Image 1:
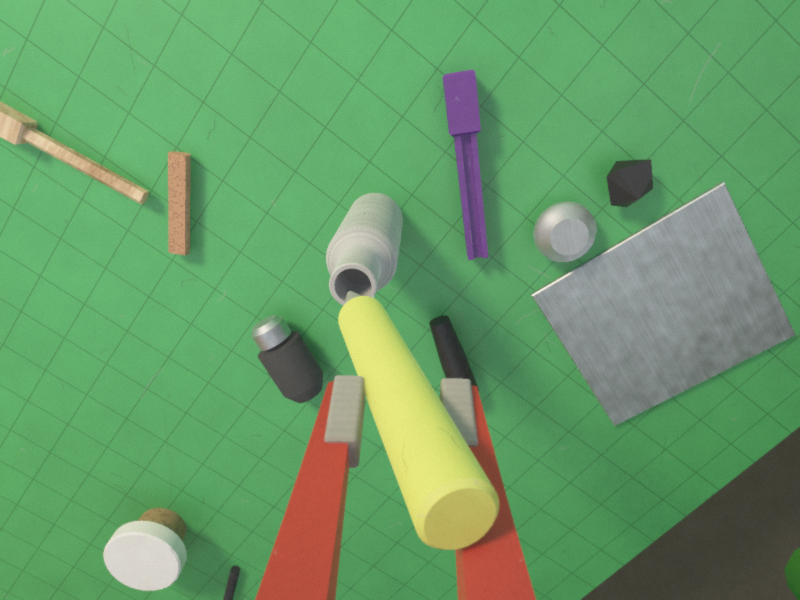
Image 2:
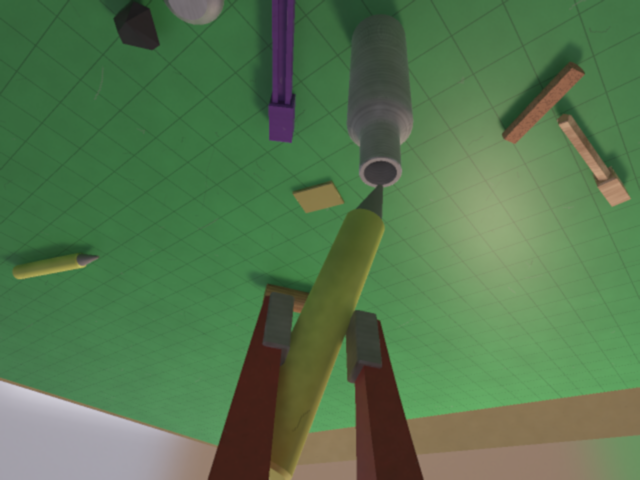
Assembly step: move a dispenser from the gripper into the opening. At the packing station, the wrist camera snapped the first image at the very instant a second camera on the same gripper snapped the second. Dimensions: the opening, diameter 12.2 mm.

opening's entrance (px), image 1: [352, 286]
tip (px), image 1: [350, 294]
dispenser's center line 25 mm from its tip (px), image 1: [365, 325]
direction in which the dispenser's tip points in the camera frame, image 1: [-0.25, -0.35, 0.90]
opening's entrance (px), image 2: [380, 173]
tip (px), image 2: [380, 186]
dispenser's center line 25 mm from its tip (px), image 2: [359, 235]
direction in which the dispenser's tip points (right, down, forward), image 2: [0.35, -0.70, 0.63]
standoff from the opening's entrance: 7 mm
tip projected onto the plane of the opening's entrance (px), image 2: [380, 173]
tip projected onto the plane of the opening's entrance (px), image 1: [353, 286]
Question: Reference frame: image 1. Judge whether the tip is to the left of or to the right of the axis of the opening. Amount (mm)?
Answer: 0 mm
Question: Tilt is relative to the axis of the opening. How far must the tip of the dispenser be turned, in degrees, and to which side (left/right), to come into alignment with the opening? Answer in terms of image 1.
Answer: 16 degrees, right
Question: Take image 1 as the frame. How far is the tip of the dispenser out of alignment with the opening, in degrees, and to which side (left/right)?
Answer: 16 degrees, left
